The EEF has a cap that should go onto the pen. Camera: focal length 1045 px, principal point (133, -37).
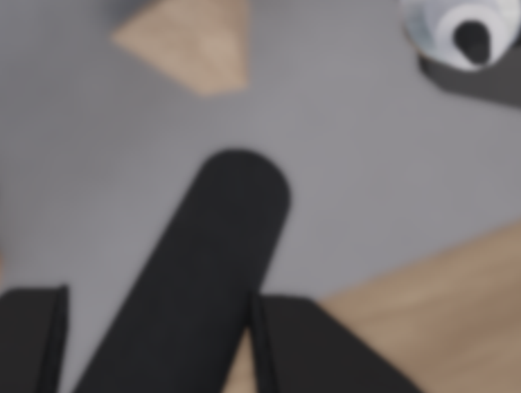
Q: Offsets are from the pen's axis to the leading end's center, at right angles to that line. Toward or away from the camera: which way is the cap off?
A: Away from the camera
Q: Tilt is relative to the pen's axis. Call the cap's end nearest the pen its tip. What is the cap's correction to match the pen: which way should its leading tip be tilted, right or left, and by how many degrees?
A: Left, 9 degrees
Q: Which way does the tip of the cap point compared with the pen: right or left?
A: Right
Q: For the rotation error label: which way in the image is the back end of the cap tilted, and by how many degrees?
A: Left, 9°
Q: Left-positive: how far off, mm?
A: 26 mm
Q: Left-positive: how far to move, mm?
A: -26 mm
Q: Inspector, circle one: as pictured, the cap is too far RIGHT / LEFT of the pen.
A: Left
